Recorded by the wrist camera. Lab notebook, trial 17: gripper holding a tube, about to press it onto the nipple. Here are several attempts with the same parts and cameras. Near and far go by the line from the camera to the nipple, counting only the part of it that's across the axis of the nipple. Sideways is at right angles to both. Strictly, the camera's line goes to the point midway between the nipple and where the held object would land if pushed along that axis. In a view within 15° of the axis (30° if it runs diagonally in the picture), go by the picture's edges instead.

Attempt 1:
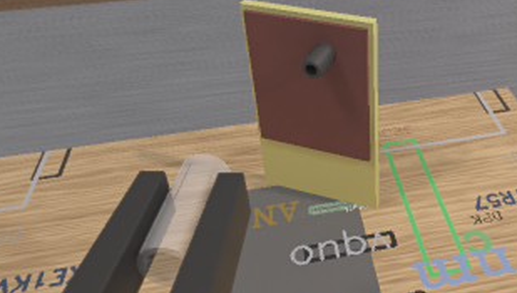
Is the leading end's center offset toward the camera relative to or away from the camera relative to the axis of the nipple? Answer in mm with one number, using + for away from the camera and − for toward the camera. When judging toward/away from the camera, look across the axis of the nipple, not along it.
-5.5
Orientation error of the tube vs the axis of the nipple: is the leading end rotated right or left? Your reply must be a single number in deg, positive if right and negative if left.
-14
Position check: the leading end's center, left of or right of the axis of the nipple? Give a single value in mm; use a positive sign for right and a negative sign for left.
-4.5
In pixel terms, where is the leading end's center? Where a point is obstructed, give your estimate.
(207, 171)

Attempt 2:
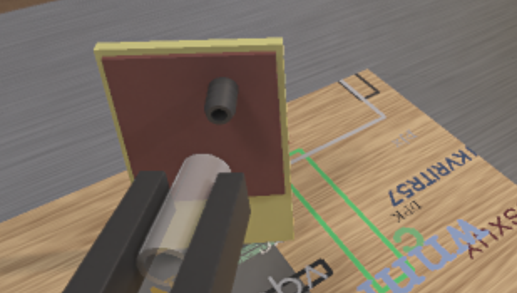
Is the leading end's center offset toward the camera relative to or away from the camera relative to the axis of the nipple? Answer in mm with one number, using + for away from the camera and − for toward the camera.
1.3
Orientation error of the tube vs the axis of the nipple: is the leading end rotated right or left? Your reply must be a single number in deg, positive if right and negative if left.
10
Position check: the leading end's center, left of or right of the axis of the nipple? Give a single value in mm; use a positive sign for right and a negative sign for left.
-0.7
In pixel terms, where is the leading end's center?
(207, 171)

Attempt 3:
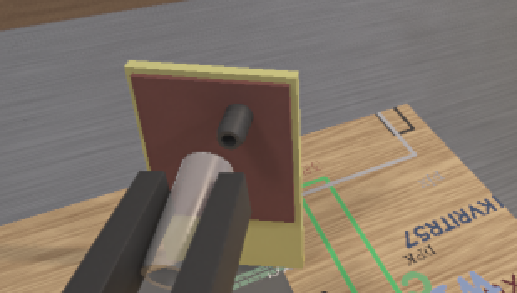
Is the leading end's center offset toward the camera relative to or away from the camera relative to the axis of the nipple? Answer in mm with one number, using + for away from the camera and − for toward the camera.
-12.3
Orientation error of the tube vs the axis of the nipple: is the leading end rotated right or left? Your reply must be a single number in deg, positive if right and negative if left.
-4
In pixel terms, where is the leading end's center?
(208, 166)
